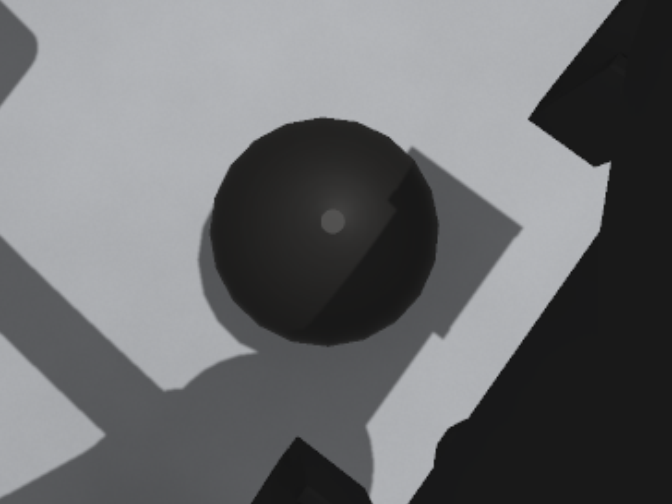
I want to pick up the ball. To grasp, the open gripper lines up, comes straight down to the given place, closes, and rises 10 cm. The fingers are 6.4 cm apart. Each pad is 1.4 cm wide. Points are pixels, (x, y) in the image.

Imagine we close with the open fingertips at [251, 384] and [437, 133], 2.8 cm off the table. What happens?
It's held firmly, and lifts cleanly.
